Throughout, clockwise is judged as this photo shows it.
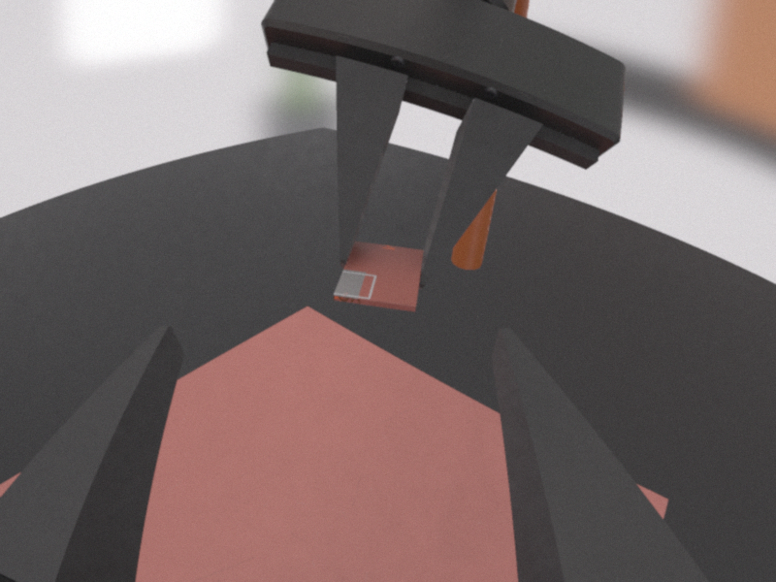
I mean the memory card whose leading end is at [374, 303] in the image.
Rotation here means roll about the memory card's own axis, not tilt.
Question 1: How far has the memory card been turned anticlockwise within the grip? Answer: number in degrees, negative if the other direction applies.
12
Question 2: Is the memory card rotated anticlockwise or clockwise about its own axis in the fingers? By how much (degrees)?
12° anticlockwise
